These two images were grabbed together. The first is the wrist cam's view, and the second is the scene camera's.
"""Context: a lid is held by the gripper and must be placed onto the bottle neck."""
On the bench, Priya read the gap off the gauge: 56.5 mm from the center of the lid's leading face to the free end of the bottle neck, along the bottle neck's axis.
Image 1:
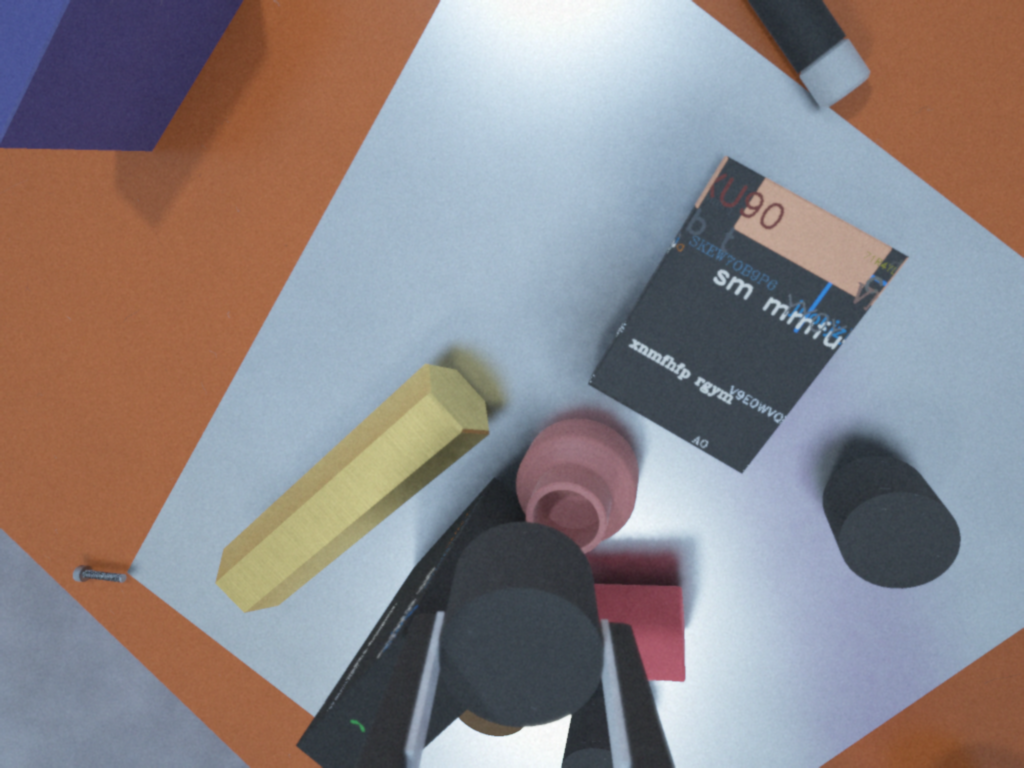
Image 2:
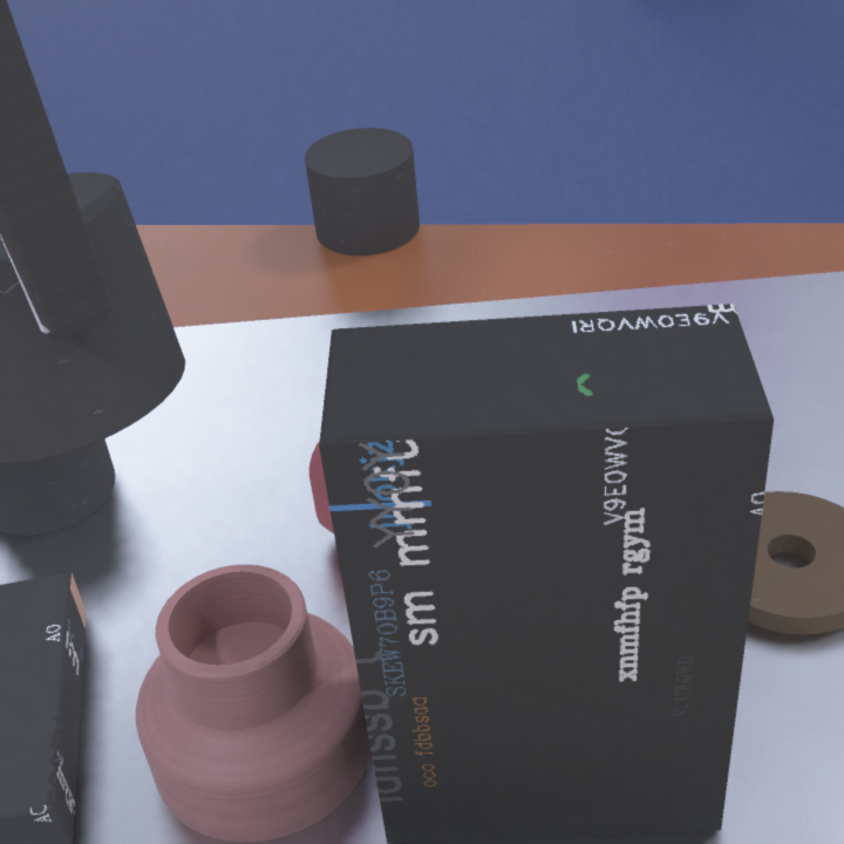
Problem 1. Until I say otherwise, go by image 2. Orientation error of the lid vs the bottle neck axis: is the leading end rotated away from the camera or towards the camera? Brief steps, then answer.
If it were straight, the lid would be seen about 56° from end-on
It's seen about 66° from end-on
Its rear end leans 66 - 56 = 10° away from the camera, so its leading end points towards the camera
Final answer: Towards
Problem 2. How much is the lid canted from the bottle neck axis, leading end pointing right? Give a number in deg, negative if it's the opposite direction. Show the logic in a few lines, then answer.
Leading end at (72, 397)
10 mm back along its center line: (45, 334)
If it were straight, that would be at (53, 338)
The difference has a component of 7.0 px left
At about 7.7 px/mm, that's 7.0 / 7.7 = 0.9 mm
Its rear end leans asin(0.9 / 10) = 5° that way, so its leading end points right
Final answer: 5
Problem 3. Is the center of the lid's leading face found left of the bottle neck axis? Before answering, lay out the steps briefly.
Leading end at (72, 397), bottle neck at (230, 616)
Gap along the axis ≈ 56.5 mm
Pushed straight on, it lands at (158, 663)
Its miss has a component of 81.8 px left
Scale that way ≈ 6.01 px/mm
Offset = 81.8 / 6.01 = 13.6 mm
Final answer: Yes
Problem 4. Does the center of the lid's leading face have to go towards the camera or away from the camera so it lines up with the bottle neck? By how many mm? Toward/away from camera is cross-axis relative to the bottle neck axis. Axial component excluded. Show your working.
Image 2: leading end at (72, 397), bottle neck at (230, 616)
Image 1: leading end at (523, 583), bottle neck at (565, 520)
Let g be the gap along the axis, d the offset away from image 2's camera, and s the offset to the right in image 2
s ≈ -13.6 mm
In image 2 it looks 35.0 mm out along the axis: 0.7 g + 0.72 d + 0.03 s = 35.0
In image 1 it looks -4.8 mm across the axis (right is positive): 1.0 d - 0.05 s = -4.8
Solving: g = 56.2 mm, d = -5.5 mm
Final answer: Away, 5.5 mm
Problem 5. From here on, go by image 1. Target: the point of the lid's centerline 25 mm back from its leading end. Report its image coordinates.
(521, 655)
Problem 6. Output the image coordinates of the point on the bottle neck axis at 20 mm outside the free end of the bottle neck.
(554, 554)
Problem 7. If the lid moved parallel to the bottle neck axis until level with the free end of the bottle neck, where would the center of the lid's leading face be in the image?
(562, 478)
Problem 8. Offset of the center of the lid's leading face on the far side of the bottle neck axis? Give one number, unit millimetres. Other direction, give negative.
-13.8
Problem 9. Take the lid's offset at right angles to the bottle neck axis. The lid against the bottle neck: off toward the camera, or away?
toward the camera
